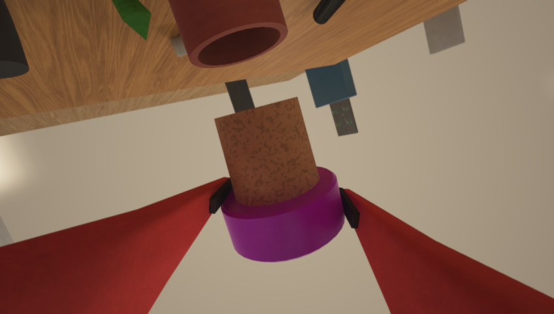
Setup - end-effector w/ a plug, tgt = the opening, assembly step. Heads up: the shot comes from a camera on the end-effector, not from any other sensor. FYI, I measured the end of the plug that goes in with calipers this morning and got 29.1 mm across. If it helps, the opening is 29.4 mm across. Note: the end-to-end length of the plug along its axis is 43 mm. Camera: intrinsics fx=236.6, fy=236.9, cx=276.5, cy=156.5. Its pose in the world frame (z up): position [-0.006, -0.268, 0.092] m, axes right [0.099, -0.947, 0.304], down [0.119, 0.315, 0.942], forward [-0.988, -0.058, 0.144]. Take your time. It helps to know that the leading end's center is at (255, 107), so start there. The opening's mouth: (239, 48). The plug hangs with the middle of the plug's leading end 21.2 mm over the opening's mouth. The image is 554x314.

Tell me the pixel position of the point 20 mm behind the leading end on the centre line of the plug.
(271, 165)

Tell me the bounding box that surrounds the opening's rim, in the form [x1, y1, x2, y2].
[198, 26, 280, 65]

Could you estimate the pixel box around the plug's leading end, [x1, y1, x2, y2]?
[214, 96, 297, 118]

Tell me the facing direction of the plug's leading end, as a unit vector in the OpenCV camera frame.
[-0.25, -0.94, -0.21]

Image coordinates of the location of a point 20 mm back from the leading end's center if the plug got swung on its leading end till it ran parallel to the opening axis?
(274, 165)

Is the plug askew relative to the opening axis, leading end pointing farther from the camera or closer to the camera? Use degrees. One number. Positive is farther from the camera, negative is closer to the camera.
-4

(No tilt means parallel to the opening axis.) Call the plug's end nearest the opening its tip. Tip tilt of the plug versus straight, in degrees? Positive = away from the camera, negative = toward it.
-4°

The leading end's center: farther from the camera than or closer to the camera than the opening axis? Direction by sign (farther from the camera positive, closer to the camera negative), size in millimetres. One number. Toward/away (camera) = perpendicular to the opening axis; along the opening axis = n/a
-8.1

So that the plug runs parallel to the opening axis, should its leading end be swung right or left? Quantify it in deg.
3° left

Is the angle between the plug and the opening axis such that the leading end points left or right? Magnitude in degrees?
3° right

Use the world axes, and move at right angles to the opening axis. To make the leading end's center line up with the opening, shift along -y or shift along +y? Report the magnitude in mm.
1.4 mm -y

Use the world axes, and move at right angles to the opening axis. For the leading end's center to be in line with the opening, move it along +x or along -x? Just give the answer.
-x

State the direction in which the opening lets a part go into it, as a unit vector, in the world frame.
[0.00, 0.00, -1.00]

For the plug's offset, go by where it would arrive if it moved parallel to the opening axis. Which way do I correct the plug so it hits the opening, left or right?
right

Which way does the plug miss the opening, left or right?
left

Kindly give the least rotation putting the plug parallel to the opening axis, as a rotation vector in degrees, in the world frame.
[3, 4, 0]

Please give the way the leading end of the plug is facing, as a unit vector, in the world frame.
[0.08, -0.05, -1.00]
